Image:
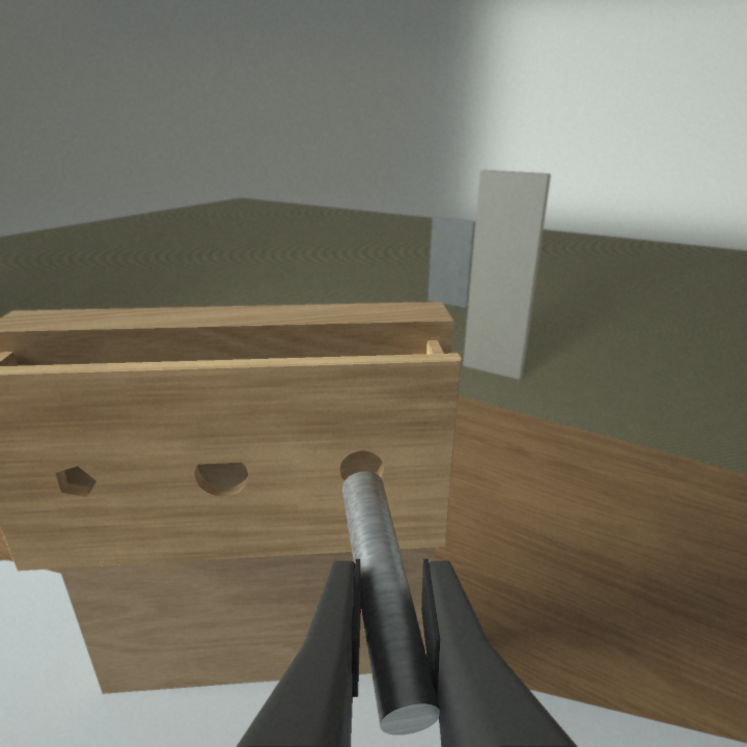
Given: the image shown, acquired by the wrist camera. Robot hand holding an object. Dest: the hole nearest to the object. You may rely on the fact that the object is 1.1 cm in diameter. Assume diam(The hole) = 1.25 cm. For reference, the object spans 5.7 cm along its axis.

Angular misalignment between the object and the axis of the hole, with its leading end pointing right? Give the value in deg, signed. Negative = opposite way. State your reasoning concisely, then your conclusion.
Leading end at (362, 486)
50 mm back along its center line: (402, 678)
If it were straight, that would be at (380, 659)
The difference has a component of 19.7 px right
At about 5.41 px/mm, that's 19.7 / 5.41 = 3.6 mm
Its tail end leans asin(3.6 / 50) = 4° that way, so its leading end points left
So: -4
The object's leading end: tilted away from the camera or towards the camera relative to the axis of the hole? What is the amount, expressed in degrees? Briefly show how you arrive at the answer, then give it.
Leading end at (362, 486)
50 mm back along its center line: (402, 678)
If it were straight, that would be at (380, 659)
The difference has a component of 24.3 px away from the camera
At about 3.52 px/mm, that's 24.3 / 3.52 = 6.9 mm
Its tail end leans asin(6.9 / 50) = 8° that way, so its leading end points towards the camera
So: 8° towards
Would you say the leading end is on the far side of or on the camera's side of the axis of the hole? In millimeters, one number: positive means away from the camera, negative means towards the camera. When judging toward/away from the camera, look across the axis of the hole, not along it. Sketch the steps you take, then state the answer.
Leading end at (362, 486), hole at (361, 469)
Gap along the axis ≈ 9.9 mm
Pushed straight in, it lands at (360, 464)
Its miss has a component of 4.9 px towards the camera
Scale that way ≈ 2.9 px/mm
Offset = 4.9 / 2.9 = 1.7 mm
So: -1.7
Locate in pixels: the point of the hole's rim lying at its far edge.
(363, 486)
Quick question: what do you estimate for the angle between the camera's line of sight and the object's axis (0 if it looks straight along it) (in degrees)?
46
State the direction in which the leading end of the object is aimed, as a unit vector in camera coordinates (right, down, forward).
[-0.16, -0.55, 0.82]
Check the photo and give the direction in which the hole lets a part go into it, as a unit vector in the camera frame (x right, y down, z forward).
[-0.08, -0.44, 0.90]
